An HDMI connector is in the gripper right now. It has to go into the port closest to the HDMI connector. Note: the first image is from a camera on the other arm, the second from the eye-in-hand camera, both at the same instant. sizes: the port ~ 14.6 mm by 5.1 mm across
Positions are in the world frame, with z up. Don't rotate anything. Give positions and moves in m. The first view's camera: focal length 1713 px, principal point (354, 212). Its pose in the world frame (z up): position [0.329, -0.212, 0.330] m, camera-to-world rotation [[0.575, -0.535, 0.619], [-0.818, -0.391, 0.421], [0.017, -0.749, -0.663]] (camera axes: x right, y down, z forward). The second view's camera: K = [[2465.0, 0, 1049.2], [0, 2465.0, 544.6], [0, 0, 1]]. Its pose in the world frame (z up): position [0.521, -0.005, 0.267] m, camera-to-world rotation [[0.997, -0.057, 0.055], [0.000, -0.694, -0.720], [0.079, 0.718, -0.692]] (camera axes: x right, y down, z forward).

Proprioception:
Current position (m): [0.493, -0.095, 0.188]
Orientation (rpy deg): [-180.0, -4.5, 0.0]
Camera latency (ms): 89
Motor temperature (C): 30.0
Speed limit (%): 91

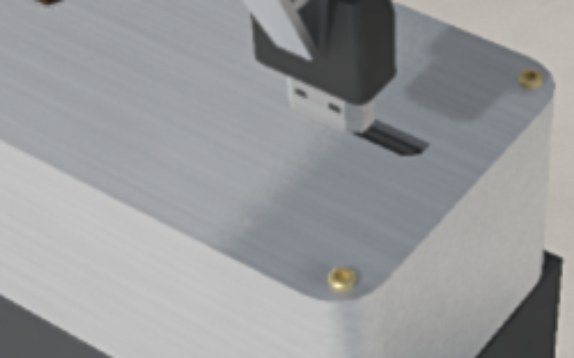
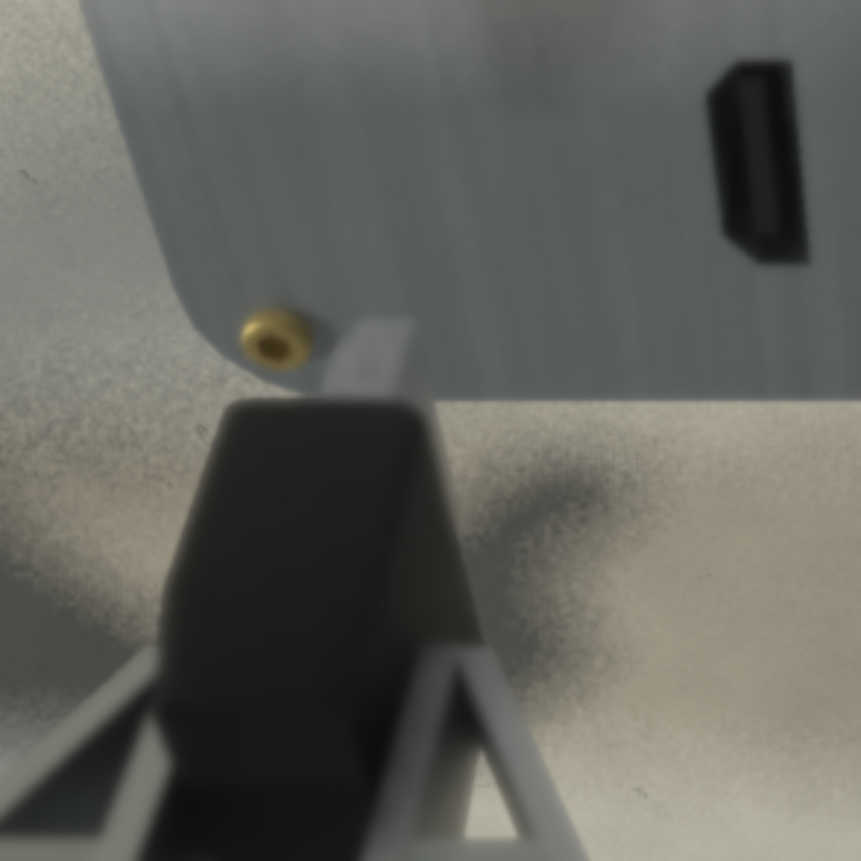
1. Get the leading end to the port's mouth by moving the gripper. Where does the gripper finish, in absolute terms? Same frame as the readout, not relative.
[0.512, -0.093, 0.170]
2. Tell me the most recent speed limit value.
91%
